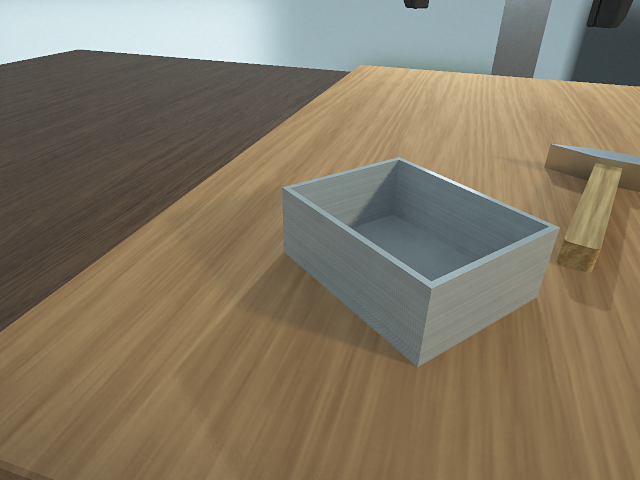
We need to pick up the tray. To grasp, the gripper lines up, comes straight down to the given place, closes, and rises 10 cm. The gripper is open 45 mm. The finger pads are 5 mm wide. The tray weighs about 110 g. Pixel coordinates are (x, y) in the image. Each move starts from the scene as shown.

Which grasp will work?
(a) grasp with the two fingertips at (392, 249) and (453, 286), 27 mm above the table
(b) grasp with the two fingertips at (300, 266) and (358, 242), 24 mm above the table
(b)

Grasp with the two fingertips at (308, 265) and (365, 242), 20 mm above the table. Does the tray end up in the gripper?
Yes

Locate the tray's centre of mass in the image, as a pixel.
(405, 249)

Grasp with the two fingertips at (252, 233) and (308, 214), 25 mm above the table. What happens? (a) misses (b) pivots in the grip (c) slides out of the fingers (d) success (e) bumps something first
e

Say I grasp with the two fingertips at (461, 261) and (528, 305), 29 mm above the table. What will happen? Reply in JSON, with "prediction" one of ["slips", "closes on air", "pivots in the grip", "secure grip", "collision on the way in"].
{"prediction": "secure grip"}

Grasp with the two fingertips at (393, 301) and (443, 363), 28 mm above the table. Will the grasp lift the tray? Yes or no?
No
